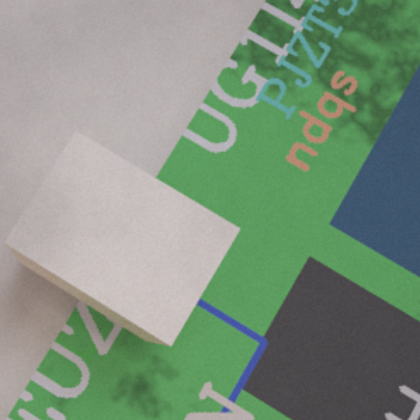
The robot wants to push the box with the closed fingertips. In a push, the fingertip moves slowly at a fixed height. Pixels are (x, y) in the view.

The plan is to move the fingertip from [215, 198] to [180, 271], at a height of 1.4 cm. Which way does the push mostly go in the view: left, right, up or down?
down

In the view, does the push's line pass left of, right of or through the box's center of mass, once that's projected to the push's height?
Right of it

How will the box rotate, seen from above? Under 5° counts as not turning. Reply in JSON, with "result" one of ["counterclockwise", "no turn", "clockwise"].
{"result": "clockwise"}
